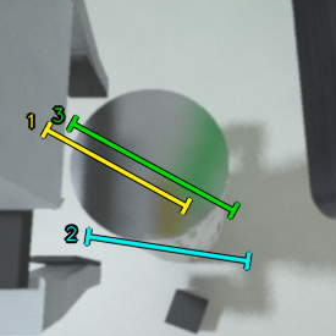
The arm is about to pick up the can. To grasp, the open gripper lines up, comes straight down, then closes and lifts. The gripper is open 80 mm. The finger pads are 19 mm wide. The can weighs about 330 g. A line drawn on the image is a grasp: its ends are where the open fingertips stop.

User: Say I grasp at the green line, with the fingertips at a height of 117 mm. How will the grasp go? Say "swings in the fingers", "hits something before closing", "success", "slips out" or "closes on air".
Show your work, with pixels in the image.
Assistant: Open fingertips: (72, 123) and (233, 210)
Way in: clear.
The fingers overlap it by 5 mm from their tips.
Width at the pads: 65 mm
Once gripped, the pads press on it head-on.
Weight: about 330 g
Center of mass: (168, 197), 1 mm horizontally from the middle of where it's gripped
The pads can hold that.
Answer: success
